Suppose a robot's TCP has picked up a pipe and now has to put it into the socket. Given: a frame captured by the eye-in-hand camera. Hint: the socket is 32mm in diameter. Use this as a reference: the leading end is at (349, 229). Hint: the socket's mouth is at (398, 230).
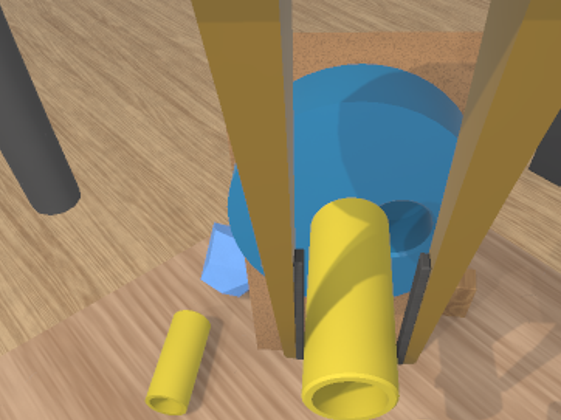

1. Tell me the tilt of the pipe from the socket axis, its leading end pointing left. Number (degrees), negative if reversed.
1.2
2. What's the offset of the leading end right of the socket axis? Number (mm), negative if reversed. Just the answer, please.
-20
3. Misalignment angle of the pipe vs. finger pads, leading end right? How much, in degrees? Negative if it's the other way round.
-1.2
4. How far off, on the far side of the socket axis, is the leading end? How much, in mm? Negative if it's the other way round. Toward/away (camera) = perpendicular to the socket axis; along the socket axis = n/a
-40
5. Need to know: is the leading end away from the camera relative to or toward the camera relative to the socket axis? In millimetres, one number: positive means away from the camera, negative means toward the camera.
-40
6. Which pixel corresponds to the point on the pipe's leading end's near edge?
(347, 197)
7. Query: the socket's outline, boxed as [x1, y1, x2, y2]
[363, 203, 433, 254]
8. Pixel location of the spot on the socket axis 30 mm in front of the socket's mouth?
(400, 277)
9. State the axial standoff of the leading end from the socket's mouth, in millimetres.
41 mm
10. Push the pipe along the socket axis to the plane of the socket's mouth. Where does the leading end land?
(351, 160)
